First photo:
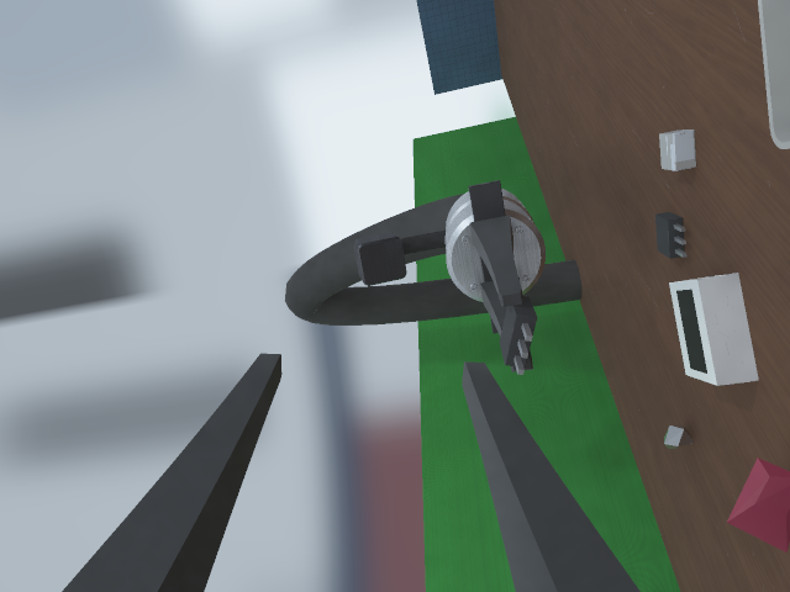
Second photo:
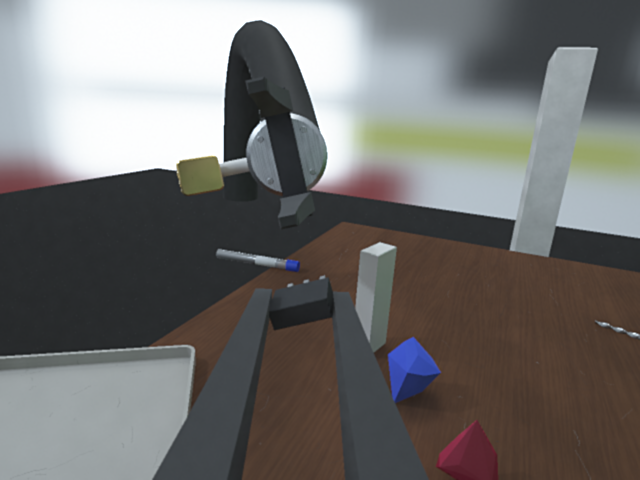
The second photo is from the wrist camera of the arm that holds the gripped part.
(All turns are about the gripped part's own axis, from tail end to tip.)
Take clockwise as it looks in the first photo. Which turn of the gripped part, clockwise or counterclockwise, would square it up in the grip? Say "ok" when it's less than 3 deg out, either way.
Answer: Counterclockwise

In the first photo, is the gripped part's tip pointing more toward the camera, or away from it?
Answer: Toward

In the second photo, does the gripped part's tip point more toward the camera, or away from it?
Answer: Away

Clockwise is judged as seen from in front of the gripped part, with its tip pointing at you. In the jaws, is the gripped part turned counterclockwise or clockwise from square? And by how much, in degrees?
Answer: Clockwise, 19 deg

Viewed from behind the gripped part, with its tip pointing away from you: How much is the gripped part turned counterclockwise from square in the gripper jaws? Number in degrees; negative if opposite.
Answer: 19
